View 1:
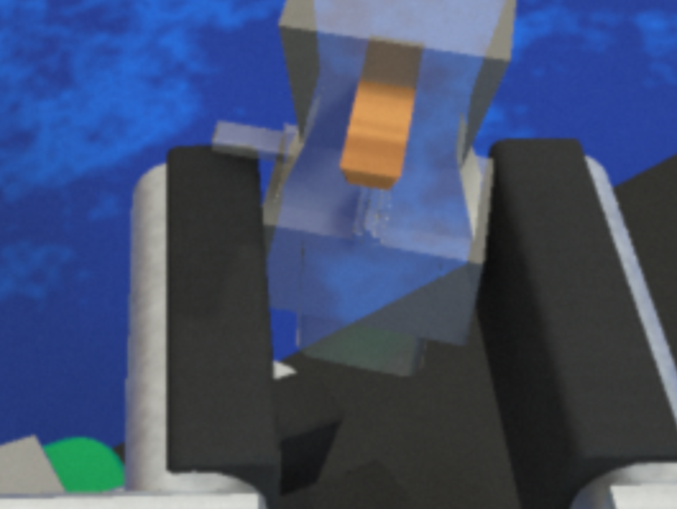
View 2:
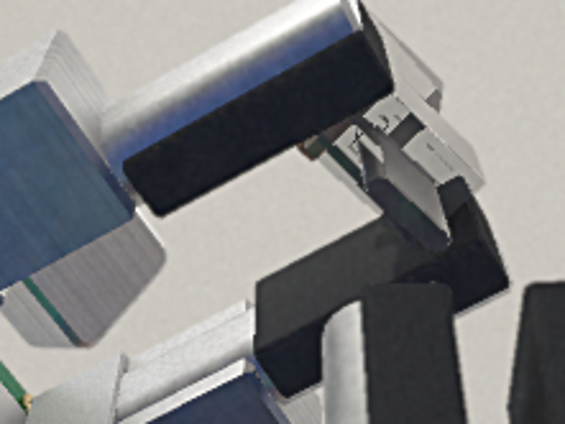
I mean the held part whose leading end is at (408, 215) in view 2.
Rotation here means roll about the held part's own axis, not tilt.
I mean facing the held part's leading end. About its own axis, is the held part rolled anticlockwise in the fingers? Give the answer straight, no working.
Yes
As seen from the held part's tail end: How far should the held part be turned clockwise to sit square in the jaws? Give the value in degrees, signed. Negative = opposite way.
-15
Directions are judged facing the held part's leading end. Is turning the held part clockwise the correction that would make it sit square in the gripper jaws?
Yes
